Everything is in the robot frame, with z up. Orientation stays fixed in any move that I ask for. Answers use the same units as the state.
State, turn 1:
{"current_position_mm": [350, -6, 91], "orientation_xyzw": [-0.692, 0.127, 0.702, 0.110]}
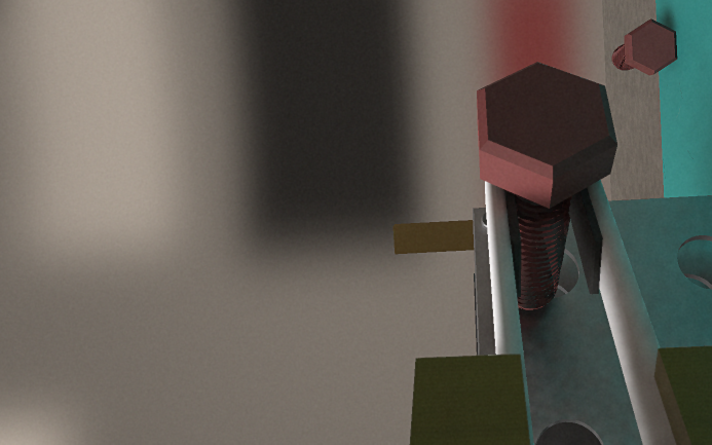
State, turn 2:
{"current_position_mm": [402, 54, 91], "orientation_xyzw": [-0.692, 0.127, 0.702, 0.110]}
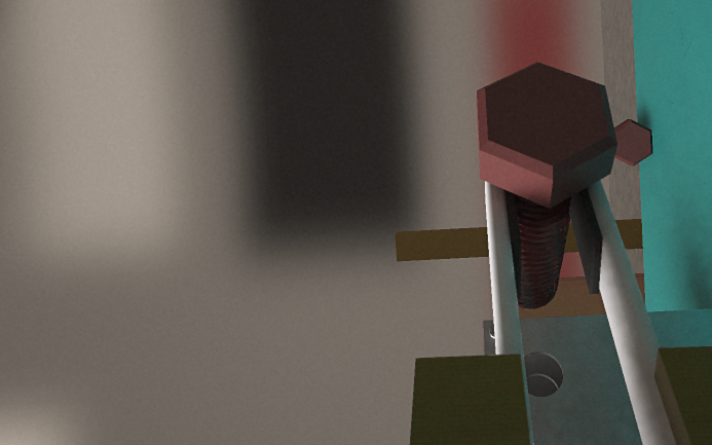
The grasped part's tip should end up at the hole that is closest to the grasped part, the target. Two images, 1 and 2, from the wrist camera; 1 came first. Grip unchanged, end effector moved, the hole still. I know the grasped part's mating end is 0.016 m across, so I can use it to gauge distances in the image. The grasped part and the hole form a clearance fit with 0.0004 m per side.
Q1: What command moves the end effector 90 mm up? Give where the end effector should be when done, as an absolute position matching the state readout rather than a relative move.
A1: [402, 54, 181]
